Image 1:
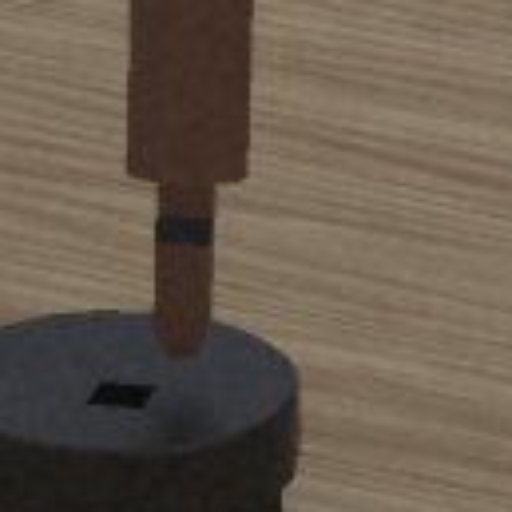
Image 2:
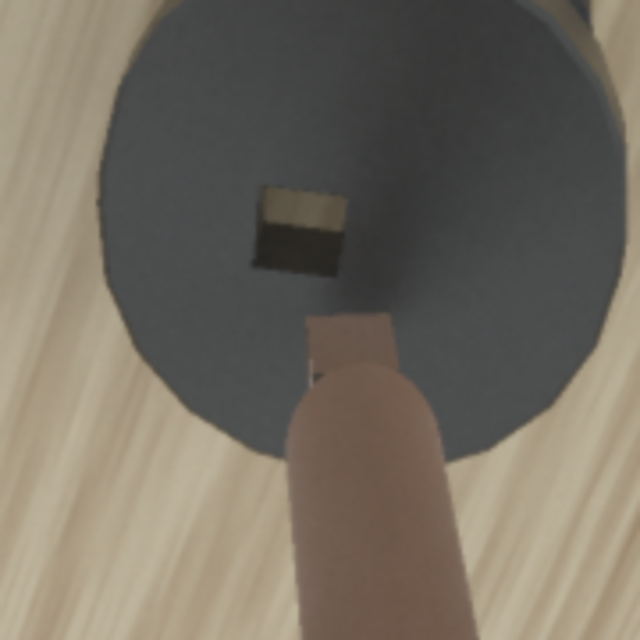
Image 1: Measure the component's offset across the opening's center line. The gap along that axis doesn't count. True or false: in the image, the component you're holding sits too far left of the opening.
False

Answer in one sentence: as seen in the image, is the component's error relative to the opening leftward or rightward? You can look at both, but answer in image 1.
Its error is rightward.

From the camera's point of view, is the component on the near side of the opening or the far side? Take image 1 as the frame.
The far side.

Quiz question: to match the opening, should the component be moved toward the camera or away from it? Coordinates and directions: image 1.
Toward it

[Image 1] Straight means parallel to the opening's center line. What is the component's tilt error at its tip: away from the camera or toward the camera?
The tip is off by 6° toward the camera.

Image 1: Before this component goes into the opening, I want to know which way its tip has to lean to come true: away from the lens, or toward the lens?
Away from the lens

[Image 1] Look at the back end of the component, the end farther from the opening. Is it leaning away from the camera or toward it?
Away
